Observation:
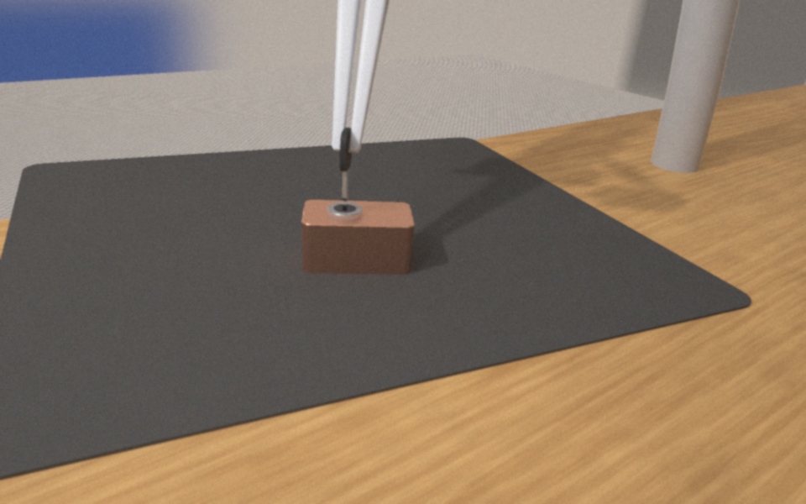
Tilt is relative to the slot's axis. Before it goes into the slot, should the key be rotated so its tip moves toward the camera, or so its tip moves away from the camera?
It should be rotated so its tip moves away from the camera.
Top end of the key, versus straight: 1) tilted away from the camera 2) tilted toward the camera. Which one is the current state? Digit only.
1
